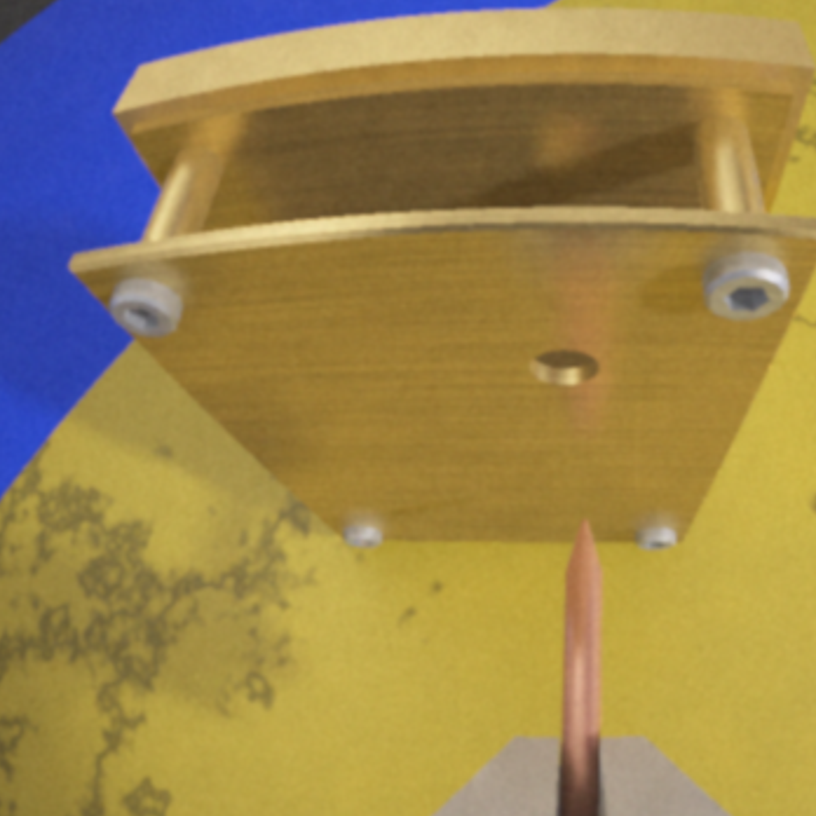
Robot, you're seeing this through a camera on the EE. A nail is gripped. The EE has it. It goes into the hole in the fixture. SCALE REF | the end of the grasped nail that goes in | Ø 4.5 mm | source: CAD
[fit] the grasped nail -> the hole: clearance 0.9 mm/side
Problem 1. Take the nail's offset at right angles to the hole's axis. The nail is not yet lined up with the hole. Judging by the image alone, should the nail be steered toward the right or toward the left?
Toward the left
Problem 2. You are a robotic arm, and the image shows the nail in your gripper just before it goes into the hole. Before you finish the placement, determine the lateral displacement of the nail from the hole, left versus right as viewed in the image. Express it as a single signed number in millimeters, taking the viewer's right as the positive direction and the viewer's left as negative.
+2.1 mm
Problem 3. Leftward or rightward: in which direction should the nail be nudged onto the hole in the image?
Leftward
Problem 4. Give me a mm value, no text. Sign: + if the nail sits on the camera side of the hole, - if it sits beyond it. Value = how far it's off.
-28.6
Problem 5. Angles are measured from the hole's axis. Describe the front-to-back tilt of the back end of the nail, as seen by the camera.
Leaning toward the camera
